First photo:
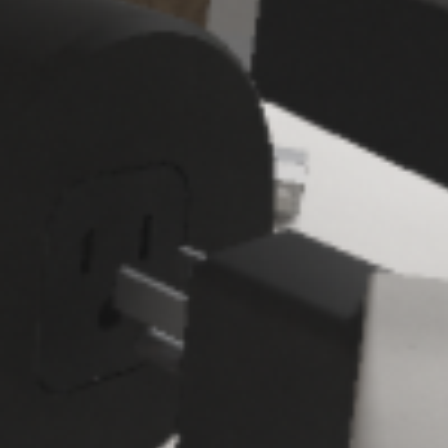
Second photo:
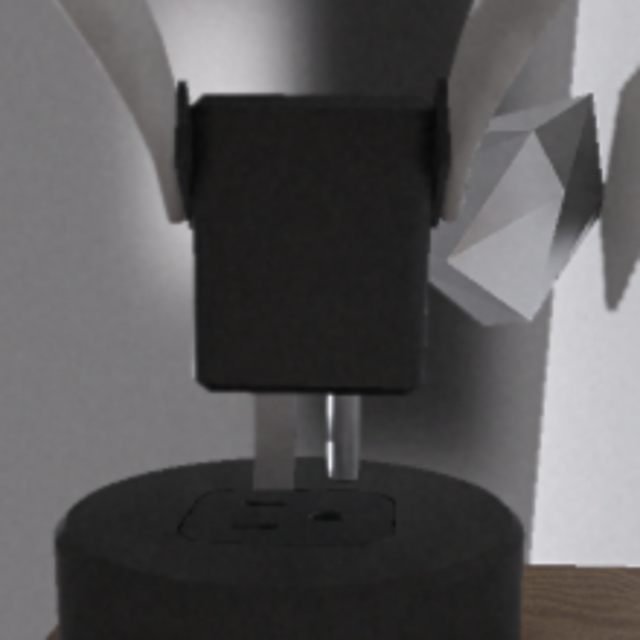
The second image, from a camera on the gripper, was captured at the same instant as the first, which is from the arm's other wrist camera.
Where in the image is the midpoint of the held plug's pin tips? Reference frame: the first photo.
(146, 307)

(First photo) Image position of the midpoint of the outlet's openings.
(115, 277)

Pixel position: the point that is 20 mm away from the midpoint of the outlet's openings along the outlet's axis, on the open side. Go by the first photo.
(221, 319)

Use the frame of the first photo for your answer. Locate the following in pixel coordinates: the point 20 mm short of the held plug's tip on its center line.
(248, 355)

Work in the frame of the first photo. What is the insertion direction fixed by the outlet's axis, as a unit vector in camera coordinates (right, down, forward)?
[-0.87, -0.34, 0.35]

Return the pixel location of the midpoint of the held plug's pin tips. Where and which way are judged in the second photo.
(307, 478)

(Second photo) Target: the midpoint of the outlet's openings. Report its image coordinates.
(290, 515)

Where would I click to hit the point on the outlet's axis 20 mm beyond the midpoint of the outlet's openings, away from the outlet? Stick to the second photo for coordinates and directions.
(289, 394)

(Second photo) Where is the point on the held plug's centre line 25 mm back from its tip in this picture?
(309, 325)

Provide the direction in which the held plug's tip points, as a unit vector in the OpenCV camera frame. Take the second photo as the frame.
[-0.02, 0.96, 0.27]

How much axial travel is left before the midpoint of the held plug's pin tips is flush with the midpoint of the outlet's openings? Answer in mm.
6 mm

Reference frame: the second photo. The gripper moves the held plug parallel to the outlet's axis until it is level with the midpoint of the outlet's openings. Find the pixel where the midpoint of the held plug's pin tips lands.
(307, 515)

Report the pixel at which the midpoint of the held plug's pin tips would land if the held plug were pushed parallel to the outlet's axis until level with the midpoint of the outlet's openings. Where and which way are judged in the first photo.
(114, 294)

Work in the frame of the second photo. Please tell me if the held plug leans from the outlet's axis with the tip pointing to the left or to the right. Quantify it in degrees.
1° left

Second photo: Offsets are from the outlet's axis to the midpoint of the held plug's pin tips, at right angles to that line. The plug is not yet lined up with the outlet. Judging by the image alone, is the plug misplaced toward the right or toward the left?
Toward the right

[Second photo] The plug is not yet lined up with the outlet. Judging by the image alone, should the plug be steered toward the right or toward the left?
Toward the left

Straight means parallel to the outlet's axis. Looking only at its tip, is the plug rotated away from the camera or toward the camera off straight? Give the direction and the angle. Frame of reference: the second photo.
Away from the camera, 4°

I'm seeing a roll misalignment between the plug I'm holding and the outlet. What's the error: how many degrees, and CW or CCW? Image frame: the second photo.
5° CCW

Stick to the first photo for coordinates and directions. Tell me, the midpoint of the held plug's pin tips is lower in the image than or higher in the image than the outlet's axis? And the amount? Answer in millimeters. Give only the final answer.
2 mm lower

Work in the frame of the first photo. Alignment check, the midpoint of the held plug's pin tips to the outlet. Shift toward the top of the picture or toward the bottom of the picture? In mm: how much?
2 mm up
